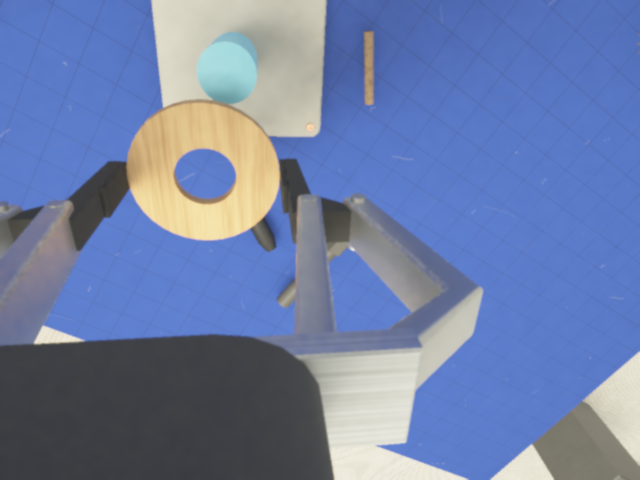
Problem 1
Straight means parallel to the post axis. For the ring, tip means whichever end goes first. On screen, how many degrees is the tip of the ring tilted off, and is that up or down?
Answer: 5°, up
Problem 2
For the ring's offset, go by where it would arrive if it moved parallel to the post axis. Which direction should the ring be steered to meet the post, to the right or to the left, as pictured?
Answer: It should be steered to the right.
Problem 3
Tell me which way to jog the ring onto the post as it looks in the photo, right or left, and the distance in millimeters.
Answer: Right, 10.8 millimeters
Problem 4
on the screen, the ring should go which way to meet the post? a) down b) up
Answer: b
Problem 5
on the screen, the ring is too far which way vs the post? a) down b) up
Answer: a
